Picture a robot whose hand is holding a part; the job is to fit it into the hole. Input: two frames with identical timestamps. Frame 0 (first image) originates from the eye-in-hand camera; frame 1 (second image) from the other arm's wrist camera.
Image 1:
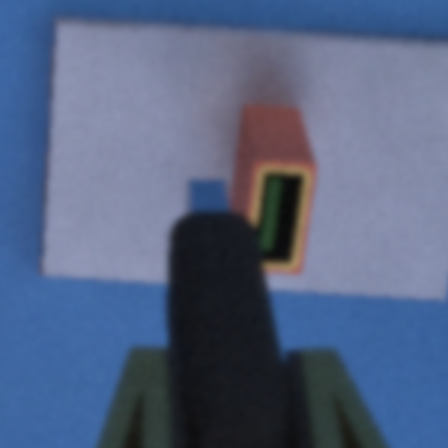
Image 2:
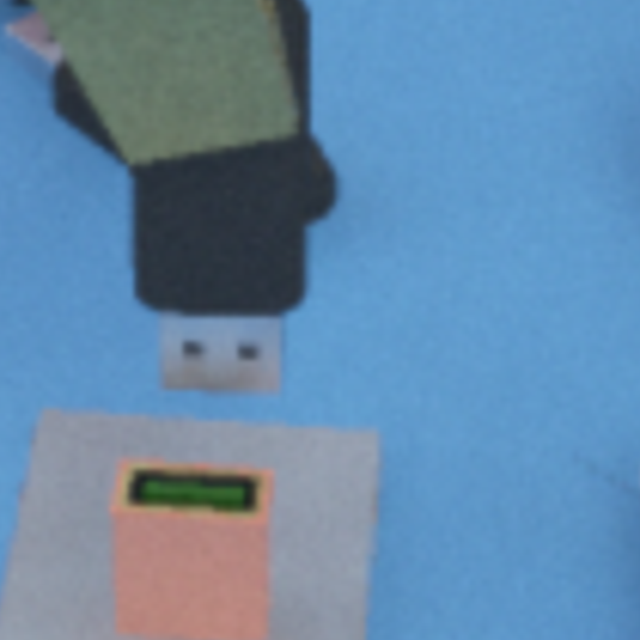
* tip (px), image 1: (204, 224)
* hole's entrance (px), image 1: (278, 218)
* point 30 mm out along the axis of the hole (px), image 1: (309, 353)
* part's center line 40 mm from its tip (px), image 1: (230, 426)
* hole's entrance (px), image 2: (192, 491)
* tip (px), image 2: (221, 378)
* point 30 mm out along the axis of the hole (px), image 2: (188, 254)
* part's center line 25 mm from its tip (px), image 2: (219, 179)
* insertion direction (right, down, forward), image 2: [0.04, 0.76, 0.65]
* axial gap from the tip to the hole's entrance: 6.3 mm
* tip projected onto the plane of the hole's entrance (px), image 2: (222, 425)
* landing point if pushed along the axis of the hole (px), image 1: (200, 200)
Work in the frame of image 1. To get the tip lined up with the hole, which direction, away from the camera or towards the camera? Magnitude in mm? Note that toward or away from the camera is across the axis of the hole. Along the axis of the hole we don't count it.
away, 4.4 mm
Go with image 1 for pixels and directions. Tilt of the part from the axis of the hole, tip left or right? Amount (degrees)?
0 degrees
